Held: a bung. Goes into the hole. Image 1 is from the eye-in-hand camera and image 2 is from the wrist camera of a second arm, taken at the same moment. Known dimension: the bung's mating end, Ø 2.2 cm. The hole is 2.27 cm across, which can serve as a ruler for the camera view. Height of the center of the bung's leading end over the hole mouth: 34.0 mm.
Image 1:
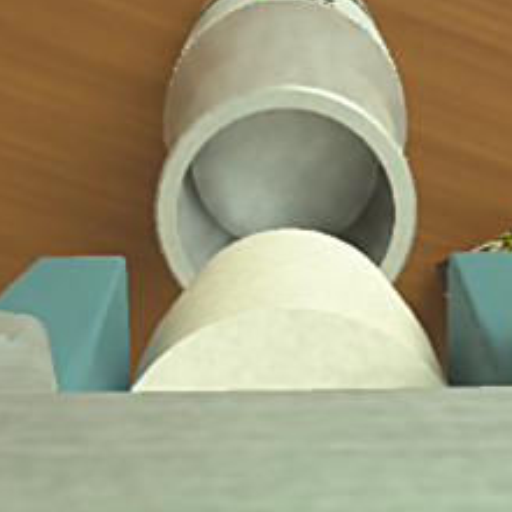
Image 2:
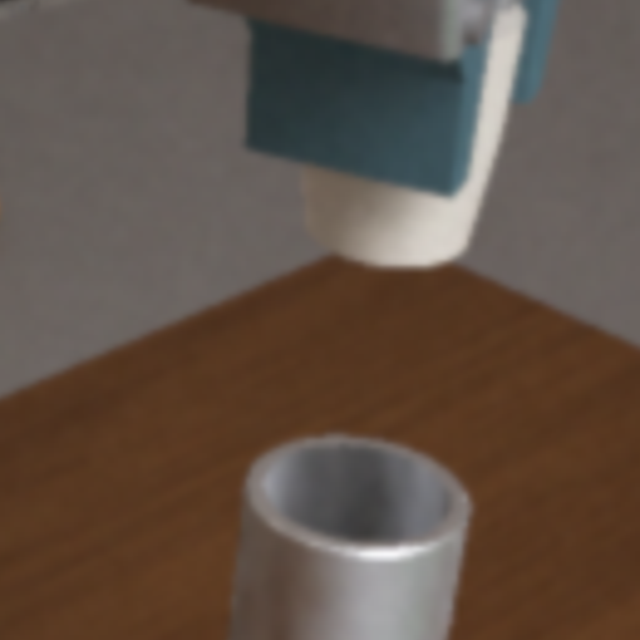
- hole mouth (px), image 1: (286, 215)
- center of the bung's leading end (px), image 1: (289, 338)
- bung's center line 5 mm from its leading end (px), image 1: (289, 361)
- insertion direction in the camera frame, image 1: [-0.02, -0.24, 0.97]
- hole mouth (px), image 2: (357, 492)
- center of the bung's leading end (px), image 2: (386, 230)
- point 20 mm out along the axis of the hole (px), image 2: (379, 343)
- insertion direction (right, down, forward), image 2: [-0.09, 0.79, 0.61]
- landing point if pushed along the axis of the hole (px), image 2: (348, 490)
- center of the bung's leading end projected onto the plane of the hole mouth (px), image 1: (287, 225)
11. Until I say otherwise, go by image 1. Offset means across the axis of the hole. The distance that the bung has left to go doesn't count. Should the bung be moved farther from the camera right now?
No
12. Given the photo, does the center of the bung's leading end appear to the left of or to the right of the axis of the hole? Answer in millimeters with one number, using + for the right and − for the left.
+0.2
